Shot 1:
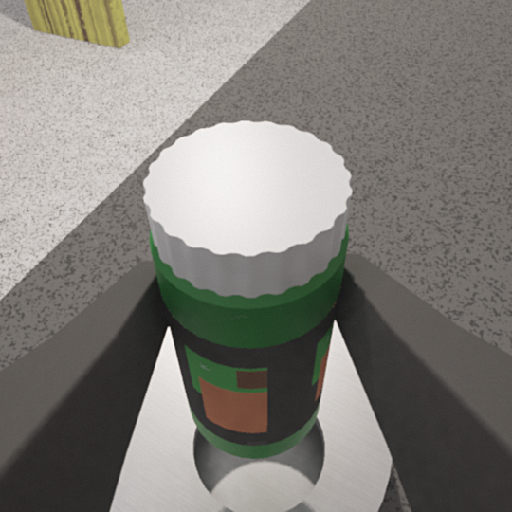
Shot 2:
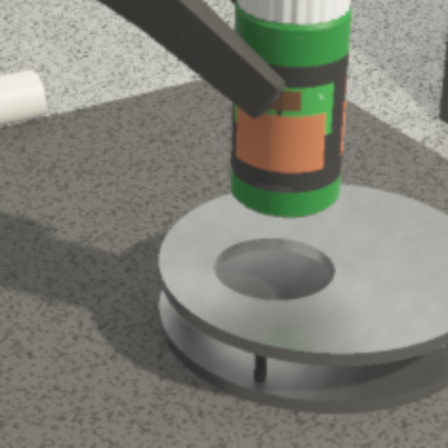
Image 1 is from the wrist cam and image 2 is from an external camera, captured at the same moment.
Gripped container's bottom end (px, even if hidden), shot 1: (254, 392)
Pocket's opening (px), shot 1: (258, 442)
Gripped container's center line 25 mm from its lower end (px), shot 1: (252, 353)
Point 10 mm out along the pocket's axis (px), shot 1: (258, 431)
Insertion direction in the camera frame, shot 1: [0.04, 0.71, 0.71]
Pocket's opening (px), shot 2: (274, 268)
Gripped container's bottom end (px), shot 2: (285, 193)
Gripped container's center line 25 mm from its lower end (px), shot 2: (287, 137)
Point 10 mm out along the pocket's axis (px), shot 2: (275, 247)
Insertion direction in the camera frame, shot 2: [-0.06, 0.84, 0.55]
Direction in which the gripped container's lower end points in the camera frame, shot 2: [-0.06, 0.84, 0.55]
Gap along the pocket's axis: 35.2 mm
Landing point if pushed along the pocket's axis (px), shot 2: (281, 268)
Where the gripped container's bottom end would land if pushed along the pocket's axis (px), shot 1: (255, 435)
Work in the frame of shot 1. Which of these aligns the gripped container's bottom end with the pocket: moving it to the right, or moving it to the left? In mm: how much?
1.1 mm right
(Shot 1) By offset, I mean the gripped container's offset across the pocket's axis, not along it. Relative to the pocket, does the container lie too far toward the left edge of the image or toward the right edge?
It lies too far toward the left edge.
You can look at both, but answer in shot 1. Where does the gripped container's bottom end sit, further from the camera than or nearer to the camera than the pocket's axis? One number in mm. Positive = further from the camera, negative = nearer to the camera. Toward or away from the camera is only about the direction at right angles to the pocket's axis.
2.7
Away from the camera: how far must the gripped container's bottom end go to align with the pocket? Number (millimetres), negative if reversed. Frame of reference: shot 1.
-2.7
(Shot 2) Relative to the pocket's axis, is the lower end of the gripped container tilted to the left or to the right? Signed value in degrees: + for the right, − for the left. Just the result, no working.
0
